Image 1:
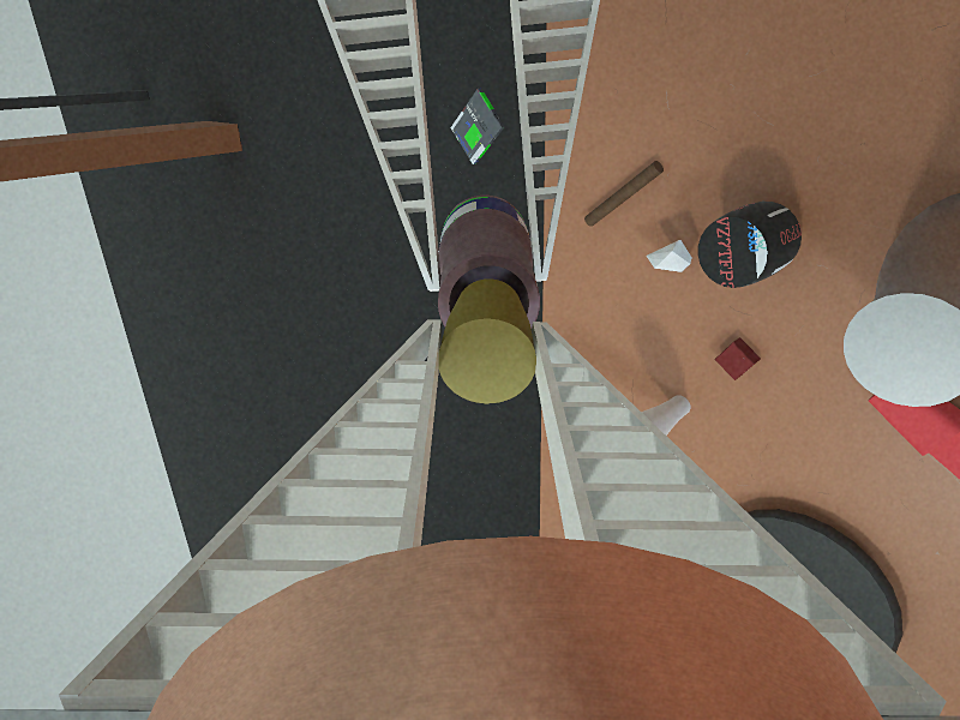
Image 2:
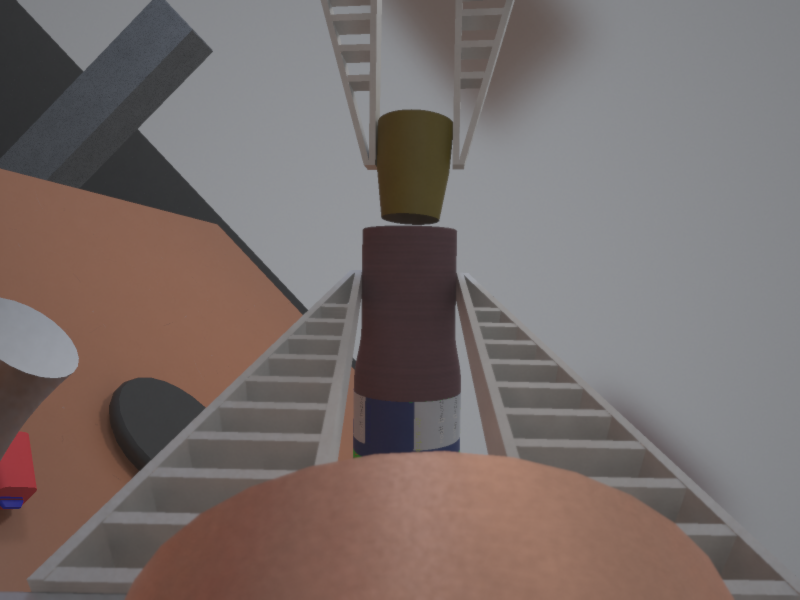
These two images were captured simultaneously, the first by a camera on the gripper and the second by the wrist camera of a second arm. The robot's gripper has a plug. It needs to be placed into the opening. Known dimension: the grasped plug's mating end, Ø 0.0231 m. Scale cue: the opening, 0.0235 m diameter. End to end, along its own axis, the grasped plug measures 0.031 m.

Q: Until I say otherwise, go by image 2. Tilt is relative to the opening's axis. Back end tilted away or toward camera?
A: away
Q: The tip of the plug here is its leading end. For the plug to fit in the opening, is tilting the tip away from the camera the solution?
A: Yes
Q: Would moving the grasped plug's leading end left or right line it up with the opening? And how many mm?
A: 0 mm
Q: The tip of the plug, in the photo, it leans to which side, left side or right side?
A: left
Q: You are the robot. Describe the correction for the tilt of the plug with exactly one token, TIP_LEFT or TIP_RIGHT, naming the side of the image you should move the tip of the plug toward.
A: TIP_RIGHT
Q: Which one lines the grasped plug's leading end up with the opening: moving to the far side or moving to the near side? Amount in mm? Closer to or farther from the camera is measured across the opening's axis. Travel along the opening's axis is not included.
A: 0 mm
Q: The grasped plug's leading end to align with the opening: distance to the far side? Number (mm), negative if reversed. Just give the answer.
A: 0
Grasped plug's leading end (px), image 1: (488, 308)
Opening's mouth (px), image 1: (489, 304)
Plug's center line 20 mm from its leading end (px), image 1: (487, 342)
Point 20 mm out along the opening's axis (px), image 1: (490, 330)
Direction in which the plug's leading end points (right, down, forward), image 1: [0.03, -0.51, 0.86]
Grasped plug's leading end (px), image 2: (410, 219)
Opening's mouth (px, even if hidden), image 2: (409, 229)
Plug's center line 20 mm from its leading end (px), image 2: (414, 157)
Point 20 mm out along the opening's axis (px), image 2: (410, 165)
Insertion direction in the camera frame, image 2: [-0.02, 1.00, 0.05]
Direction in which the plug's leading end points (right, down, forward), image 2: [-0.06, 1.00, -0.04]
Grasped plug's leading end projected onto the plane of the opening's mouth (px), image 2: (410, 229)
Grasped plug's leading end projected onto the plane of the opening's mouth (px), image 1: (488, 304)
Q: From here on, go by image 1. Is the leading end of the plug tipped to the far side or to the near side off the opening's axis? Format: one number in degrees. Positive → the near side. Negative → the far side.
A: +5
